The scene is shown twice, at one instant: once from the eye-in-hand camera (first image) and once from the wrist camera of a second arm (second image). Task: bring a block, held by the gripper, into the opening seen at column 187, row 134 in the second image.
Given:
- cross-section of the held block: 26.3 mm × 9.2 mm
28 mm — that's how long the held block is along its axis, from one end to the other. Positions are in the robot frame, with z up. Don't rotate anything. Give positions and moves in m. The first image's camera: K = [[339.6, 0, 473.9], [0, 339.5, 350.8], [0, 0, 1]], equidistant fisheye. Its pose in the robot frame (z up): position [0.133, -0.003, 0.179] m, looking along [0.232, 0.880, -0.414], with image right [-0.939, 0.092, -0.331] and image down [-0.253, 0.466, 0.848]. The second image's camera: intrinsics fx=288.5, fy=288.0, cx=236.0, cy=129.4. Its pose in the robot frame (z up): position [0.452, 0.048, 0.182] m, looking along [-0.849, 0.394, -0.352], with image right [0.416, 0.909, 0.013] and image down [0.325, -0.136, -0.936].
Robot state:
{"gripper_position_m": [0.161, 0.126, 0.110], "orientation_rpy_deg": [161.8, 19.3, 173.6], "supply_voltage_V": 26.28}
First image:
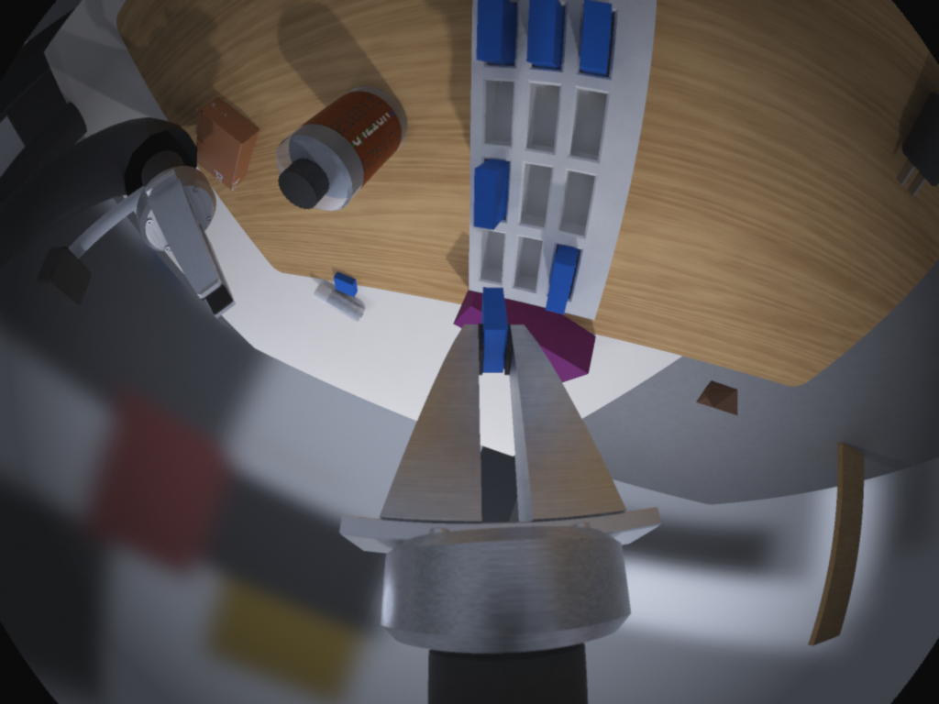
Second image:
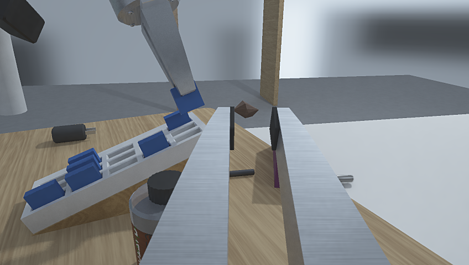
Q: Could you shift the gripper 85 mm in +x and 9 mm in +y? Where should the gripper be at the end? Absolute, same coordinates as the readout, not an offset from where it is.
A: [0.246, 0.135, 0.110]
